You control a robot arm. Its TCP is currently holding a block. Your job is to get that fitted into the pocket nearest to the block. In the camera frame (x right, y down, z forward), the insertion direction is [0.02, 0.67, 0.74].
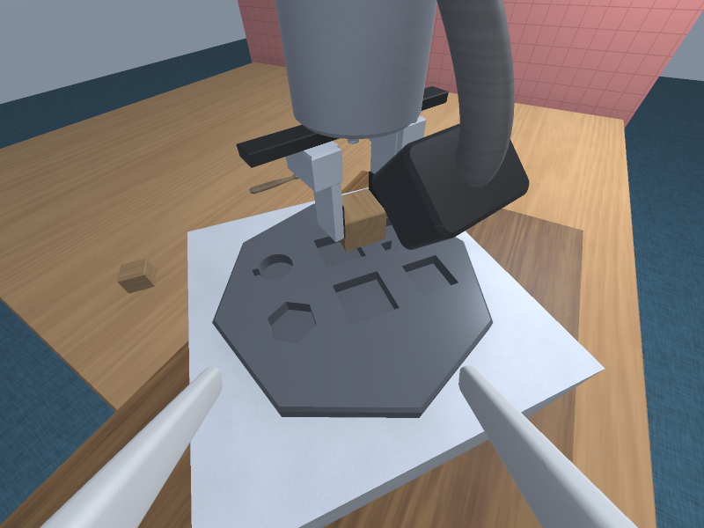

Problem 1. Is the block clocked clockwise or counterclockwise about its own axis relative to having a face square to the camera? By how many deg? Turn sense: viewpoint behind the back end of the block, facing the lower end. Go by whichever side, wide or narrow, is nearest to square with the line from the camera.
Counterclockwise, 21 degrees

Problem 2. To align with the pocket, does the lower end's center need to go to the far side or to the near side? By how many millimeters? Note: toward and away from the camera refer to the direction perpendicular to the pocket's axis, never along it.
Near side, 1.4 mm

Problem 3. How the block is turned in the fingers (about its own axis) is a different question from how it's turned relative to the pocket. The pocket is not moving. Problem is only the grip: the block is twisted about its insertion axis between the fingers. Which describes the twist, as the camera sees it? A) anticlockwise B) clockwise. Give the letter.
B

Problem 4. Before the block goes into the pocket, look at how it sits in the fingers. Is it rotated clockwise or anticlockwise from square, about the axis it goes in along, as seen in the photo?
It's rotated clockwise from square.

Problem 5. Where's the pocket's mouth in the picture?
[339, 247]

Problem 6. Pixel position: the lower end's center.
[357, 232]

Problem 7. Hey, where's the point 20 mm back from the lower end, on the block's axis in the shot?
[356, 209]

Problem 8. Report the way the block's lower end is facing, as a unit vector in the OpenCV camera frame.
[0.05, 0.67, 0.75]

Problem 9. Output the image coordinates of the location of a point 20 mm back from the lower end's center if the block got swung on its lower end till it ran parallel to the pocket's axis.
[357, 209]
